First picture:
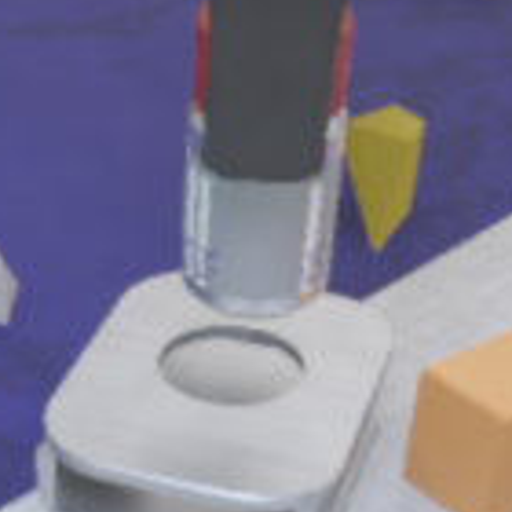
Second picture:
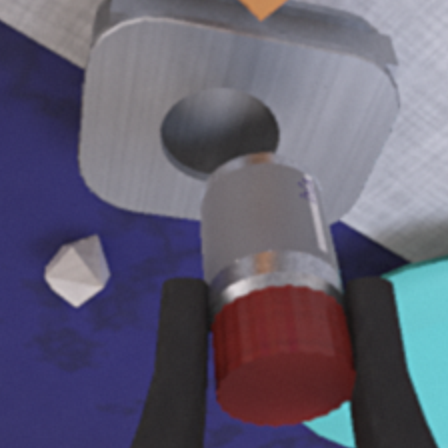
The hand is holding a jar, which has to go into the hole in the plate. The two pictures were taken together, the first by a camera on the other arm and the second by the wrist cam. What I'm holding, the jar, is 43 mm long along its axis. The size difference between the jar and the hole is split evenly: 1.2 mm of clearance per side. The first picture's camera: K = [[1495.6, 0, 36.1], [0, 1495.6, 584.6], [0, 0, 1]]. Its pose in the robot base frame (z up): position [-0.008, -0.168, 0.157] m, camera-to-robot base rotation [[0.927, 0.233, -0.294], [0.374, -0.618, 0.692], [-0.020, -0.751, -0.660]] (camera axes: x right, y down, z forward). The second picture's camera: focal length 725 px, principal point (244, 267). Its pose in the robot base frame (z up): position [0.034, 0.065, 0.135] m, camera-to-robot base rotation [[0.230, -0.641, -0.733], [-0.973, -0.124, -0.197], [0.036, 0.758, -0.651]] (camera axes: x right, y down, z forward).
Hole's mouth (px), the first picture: (230, 364)
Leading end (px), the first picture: (253, 286)
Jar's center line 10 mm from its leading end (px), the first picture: (257, 230)
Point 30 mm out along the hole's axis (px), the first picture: (243, 201)
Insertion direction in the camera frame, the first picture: [0.02, 0.75, 0.66]
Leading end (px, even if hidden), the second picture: (259, 192)
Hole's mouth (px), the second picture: (220, 138)
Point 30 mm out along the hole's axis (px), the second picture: (222, 244)
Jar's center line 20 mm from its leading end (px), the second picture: (270, 273)
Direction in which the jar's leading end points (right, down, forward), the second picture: [-0.08, -0.76, 0.65]
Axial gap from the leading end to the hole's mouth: 19.3 mm
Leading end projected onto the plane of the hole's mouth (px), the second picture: (254, 127)
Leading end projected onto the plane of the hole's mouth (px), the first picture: (244, 388)
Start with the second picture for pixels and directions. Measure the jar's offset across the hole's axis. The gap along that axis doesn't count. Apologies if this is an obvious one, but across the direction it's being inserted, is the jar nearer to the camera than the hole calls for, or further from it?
nearer
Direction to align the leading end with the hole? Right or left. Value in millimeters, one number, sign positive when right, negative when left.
-7.3
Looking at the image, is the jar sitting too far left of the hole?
No
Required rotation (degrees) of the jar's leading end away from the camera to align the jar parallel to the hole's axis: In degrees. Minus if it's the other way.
0
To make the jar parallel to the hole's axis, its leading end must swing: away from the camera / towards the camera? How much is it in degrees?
0 deg
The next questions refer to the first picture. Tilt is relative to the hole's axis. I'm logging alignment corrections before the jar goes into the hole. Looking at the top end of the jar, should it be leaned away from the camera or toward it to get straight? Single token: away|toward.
away
